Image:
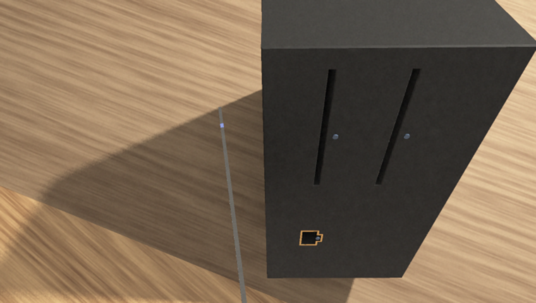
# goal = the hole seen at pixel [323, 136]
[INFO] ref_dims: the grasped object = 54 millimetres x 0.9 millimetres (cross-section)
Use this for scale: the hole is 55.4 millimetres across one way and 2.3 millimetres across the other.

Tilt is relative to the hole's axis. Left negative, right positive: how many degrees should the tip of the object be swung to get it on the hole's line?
10°

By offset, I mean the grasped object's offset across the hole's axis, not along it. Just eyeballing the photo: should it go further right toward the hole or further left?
It should go further right.

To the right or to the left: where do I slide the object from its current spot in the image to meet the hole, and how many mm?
To the right, 34.7 mm

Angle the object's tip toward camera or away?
toward

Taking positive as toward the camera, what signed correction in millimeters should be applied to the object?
+8.7 mm

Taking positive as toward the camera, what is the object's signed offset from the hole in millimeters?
-8.7 mm
